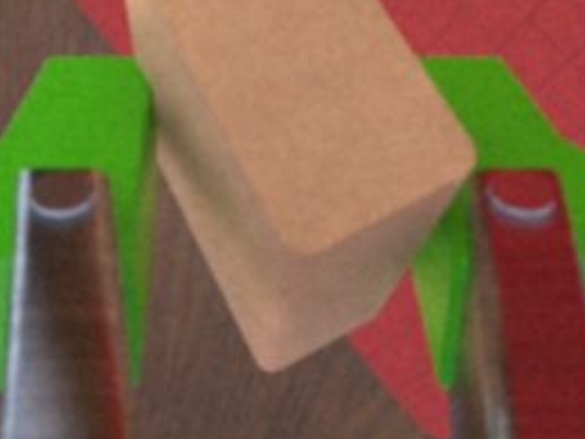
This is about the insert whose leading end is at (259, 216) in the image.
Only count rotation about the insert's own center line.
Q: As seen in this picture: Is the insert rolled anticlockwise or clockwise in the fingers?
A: anticlockwise
